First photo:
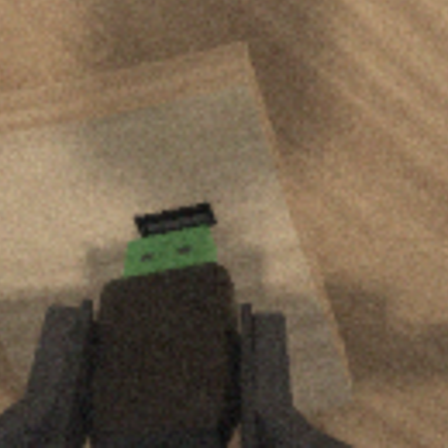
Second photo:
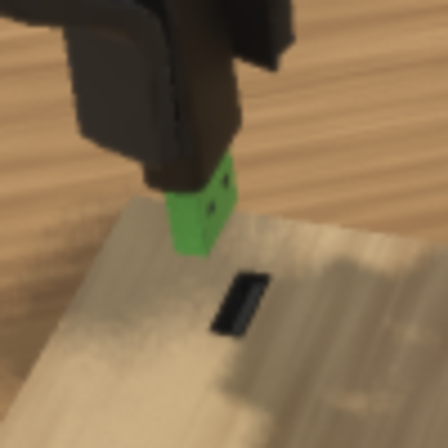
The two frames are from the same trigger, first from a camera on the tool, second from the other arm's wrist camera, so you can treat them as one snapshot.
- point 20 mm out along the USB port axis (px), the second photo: (226,188)
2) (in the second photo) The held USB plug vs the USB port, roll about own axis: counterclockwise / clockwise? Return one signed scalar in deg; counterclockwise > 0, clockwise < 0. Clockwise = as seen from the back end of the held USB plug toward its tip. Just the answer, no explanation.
0
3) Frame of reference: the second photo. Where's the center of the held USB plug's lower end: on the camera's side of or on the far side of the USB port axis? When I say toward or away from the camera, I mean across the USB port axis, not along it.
far side
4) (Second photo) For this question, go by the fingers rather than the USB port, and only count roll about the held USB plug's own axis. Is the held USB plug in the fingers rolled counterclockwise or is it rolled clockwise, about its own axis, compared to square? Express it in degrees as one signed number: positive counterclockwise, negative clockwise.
15
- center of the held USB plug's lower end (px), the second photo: (207,226)
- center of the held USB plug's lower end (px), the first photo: (171,244)
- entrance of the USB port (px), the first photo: (175,221)
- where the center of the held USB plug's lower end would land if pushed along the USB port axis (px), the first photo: (175,201)
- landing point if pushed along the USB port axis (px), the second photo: (215,293)
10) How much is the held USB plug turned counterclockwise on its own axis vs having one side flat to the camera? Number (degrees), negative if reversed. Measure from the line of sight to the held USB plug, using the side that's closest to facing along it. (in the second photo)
-26
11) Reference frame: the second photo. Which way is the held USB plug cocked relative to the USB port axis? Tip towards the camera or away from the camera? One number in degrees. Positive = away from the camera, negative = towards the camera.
-2
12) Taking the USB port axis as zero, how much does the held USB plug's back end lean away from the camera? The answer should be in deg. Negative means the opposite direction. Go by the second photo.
2
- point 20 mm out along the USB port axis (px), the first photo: (169,298)
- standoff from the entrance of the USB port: 11.8 mm
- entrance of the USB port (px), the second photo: (240,303)
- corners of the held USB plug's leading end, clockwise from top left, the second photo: (206,195), (239,200), (207,259), (173,254)
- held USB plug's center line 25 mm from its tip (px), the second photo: (181,69)
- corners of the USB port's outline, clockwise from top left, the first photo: (132,216), (209,201), (218,225), (142,240)
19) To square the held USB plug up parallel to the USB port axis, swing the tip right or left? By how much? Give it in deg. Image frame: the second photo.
left, 1°
